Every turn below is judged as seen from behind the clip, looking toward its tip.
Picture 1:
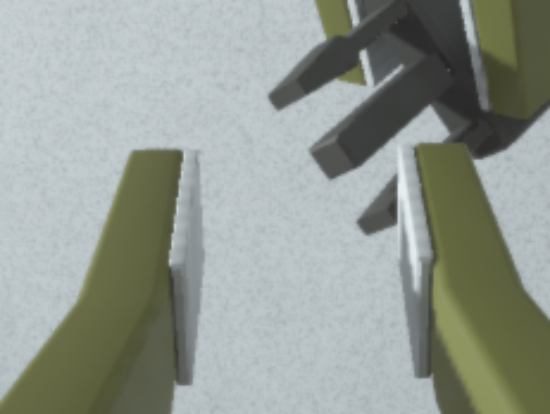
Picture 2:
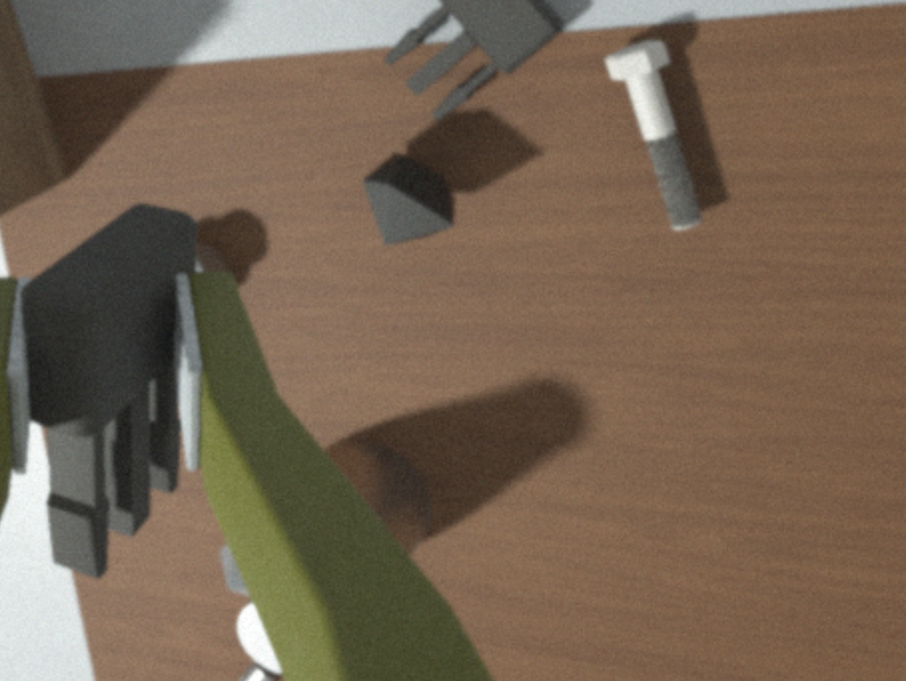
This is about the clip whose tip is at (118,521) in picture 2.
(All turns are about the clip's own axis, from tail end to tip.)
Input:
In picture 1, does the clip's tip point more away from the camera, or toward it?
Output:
Toward
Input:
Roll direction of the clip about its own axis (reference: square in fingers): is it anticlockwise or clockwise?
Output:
Clockwise
